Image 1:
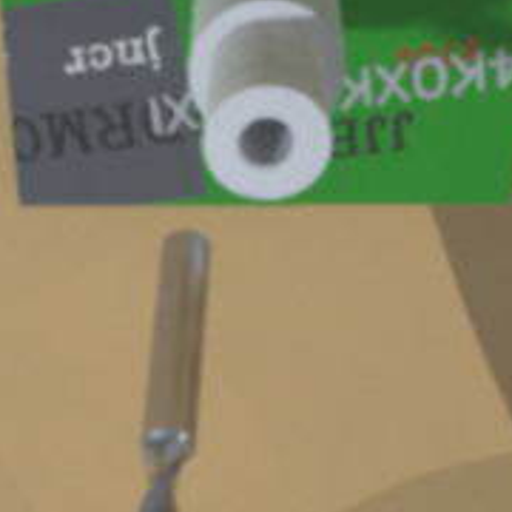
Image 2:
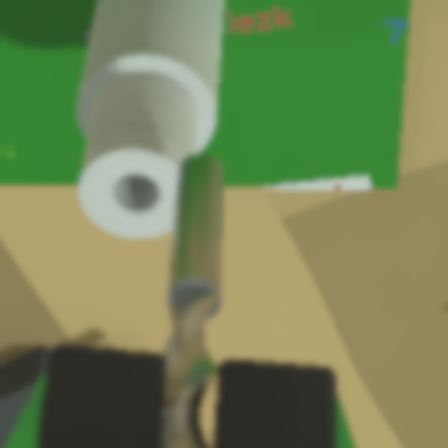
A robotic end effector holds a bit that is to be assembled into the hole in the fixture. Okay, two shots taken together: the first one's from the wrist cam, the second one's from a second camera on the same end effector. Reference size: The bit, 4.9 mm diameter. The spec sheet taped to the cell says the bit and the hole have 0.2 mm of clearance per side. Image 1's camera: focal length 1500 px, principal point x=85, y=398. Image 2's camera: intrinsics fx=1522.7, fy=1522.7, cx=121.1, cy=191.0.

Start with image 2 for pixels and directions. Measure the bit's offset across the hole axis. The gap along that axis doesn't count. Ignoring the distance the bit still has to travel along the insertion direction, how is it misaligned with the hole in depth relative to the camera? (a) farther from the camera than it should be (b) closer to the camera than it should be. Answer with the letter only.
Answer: b
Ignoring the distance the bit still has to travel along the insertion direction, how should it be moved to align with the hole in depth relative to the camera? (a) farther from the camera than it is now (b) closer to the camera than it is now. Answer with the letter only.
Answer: a
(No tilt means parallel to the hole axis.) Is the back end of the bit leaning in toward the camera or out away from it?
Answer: toward
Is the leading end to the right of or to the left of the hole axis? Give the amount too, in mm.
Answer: 7 mm right
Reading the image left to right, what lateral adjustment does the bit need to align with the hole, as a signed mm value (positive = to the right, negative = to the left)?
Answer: -7 mm
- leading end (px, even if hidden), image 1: x=186, y=244
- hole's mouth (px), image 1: x=267, y=144
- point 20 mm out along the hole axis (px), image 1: x=268, y=254
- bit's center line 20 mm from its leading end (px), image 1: x=172, y=396
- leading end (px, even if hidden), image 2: x=200, y=172
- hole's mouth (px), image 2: x=135, y=195
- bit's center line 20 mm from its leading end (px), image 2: x=195, y=268
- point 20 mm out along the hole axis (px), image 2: x=118, y=317
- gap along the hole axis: 6 mm
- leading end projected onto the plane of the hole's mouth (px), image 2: x=203, y=138
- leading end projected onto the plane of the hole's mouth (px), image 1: x=188, y=213
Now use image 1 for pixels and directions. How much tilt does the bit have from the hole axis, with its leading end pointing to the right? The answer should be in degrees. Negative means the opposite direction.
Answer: 1
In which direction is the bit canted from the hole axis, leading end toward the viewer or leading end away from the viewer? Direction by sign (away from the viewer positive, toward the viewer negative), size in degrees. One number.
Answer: -11
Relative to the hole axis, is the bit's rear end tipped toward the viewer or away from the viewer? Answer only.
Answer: away
